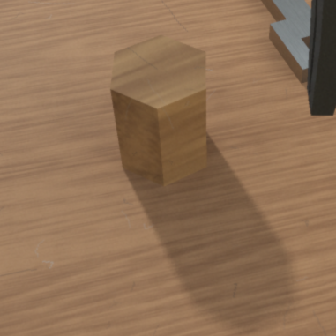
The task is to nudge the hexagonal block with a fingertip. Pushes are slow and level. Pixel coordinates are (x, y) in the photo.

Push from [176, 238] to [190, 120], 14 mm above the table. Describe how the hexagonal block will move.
It slides, and turns counterclockwise by about 30° (seen from above).
